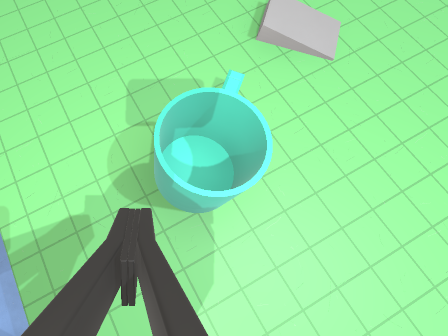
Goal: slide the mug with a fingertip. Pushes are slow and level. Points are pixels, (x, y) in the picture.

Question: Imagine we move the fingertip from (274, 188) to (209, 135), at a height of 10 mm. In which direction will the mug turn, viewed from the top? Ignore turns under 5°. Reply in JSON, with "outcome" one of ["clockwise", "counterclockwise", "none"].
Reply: {"outcome": "counterclockwise"}
